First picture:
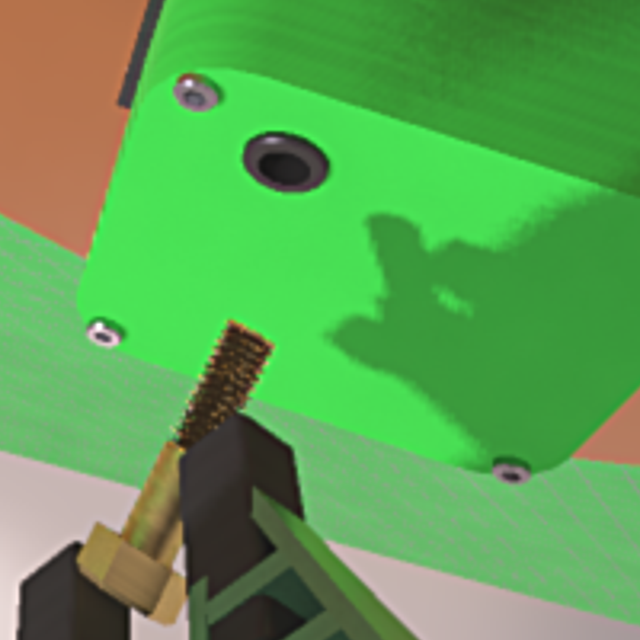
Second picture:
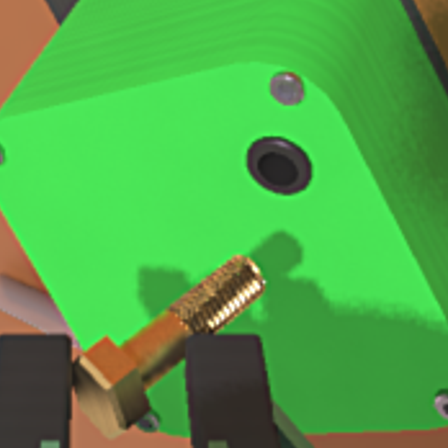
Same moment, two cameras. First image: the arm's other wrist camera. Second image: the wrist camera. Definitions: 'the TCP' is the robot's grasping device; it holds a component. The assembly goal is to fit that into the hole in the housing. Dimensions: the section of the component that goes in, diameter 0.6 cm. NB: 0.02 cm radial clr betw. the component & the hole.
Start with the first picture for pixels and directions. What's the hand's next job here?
Tilt the component's back end 16° to the right and 22° toward the viewer, pivoting on its tip. Shift the component 1.7 mm away from the viewer. Then push it straight in.
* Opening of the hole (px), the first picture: (284, 168)
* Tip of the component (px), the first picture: (251, 332)
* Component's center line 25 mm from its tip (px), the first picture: (134, 573)
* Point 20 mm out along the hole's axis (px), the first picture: (257, 322)
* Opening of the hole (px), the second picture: (277, 169)
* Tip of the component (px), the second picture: (248, 274)
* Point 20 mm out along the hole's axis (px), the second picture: (244, 267)
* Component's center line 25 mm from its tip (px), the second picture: (108, 387)
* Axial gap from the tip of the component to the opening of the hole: 22.2 mm
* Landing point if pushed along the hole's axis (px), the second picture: (285, 164)
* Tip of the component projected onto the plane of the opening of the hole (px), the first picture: (282, 159)
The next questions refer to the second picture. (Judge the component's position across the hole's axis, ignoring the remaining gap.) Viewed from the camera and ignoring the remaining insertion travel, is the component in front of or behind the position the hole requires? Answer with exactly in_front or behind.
in_front
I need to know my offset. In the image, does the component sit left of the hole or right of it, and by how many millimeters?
Right of it, 0.8 mm
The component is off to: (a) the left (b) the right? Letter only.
b
